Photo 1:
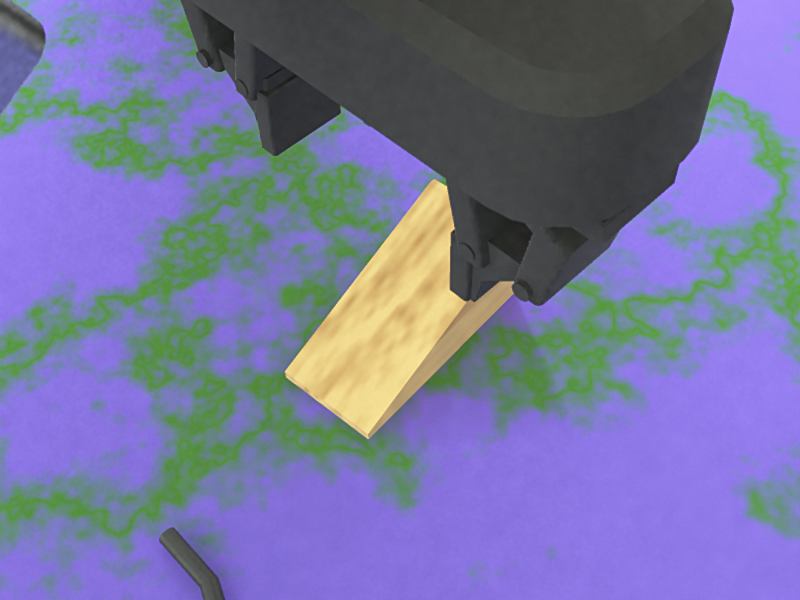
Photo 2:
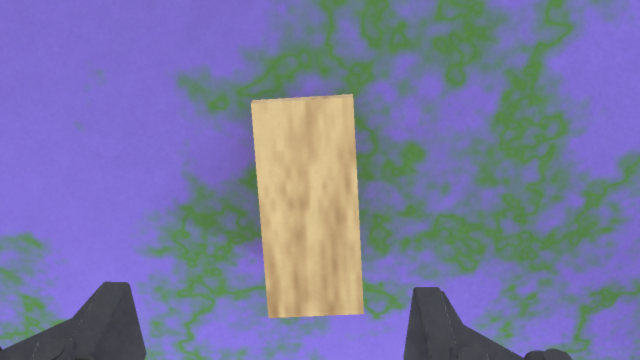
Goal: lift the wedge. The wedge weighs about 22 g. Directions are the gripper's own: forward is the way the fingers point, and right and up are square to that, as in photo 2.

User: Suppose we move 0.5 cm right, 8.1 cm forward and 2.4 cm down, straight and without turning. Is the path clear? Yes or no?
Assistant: No
